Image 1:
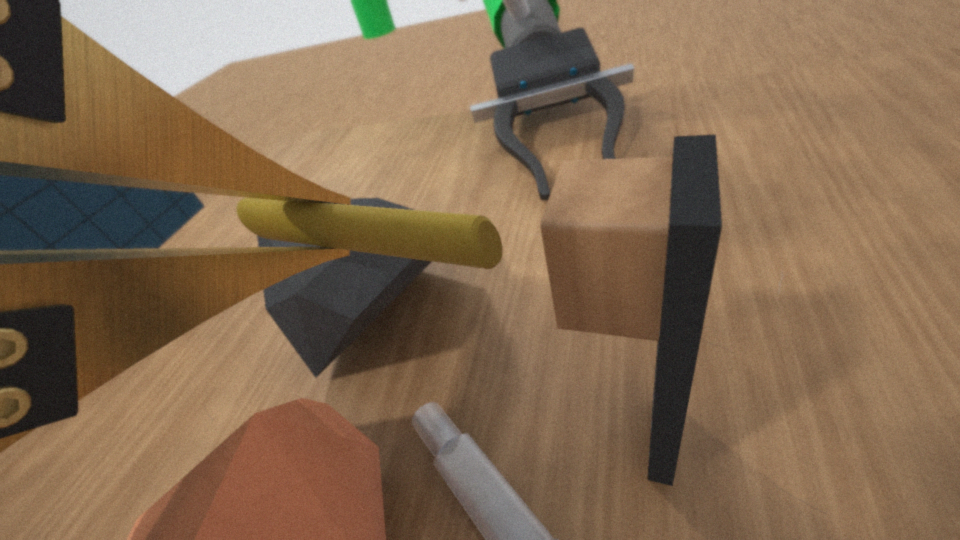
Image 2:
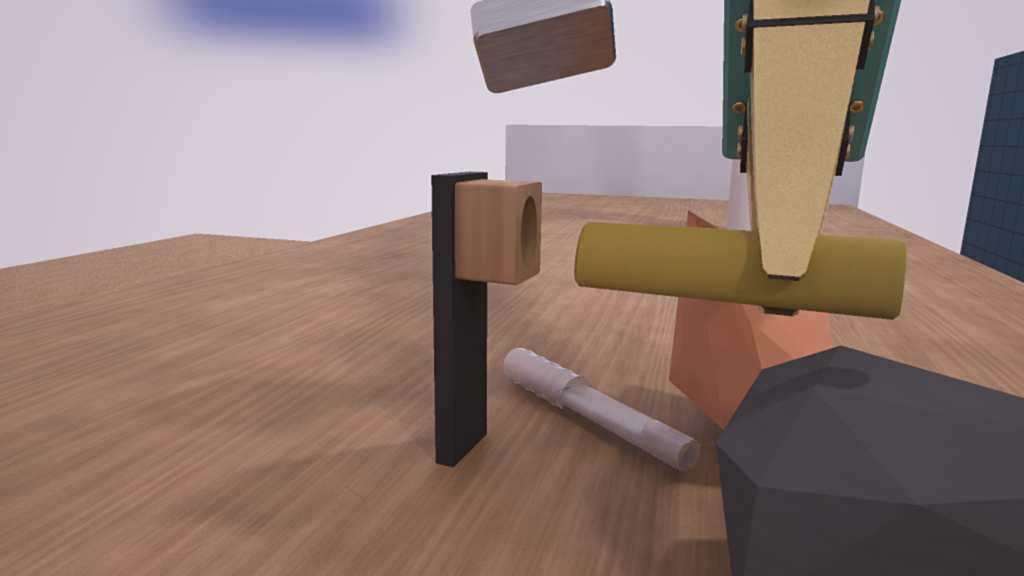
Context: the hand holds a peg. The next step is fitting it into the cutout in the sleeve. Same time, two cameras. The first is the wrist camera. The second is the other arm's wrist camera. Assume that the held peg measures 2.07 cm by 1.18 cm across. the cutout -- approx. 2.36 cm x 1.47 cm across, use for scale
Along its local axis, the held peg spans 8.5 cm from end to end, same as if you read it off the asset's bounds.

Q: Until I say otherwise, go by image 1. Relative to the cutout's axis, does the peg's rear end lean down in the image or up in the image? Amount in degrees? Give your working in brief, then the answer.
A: Tip at [490, 243]
50 mm back along its center line: [340, 227]
If it were straight, that would be at [335, 236]
The difference has a component of 9.3 px up in the image
At about 3.33 px/mm, that's 9.3 / 3.33 = 2.8 mm
Its rear end leans asin(2.8 / 50) = 3° that way, so its tip points down in the image
Answer: 3° up
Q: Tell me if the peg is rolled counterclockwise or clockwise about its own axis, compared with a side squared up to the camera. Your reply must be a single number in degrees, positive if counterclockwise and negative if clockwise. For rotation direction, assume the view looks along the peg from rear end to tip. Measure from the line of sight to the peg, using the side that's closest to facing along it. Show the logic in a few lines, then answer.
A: Across its tip, its midline runs from [486, 260] to [495, 227]
Square to the camera, that would run from [488, 262] to [492, 225]
So it's rolled about 22° counterclockwise
Answer: 22
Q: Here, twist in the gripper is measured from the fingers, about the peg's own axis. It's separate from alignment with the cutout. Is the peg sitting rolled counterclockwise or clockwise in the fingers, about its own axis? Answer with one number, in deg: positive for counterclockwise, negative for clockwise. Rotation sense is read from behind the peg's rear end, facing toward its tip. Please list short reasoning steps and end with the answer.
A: Across its tip, its midline runs from [486, 260] to [495, 227]
Square in the fingers, that would run from [489, 262] to [492, 225]
So it's rolled about 25° counterclockwise
Answer: 25
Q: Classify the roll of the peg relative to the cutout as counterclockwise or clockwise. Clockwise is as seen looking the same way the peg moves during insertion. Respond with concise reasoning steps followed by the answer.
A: Across its tip, its midline runs from [486, 260] to [495, 227]
Matched to the cutout, that would run from [483, 256] to [497, 232]
So it's rolled about 25° clockwise
Answer: Clockwise
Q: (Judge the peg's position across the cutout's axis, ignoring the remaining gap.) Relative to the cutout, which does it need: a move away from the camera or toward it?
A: toward
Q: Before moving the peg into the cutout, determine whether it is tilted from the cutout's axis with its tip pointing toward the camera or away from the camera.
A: Toward
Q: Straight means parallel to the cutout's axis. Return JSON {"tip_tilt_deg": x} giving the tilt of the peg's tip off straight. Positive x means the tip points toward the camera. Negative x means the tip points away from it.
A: {"tip_tilt_deg": 2}
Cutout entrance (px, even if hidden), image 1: [560, 247]
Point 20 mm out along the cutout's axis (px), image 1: [477, 243]
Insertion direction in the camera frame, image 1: [0.92, 0.07, -0.39]
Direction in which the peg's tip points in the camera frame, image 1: [0.90, 0.12, -0.42]
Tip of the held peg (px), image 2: [581, 253]
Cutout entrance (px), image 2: [529, 232]
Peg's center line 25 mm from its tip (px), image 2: [662, 260]
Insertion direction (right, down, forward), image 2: [-0.92, -0.10, 0.37]
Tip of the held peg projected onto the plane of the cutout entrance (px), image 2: [522, 248]
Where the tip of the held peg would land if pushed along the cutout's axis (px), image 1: [567, 247]
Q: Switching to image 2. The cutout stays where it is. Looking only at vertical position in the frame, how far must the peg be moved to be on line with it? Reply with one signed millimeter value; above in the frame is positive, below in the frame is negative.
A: +5.4 mm
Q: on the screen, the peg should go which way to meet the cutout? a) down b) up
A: b
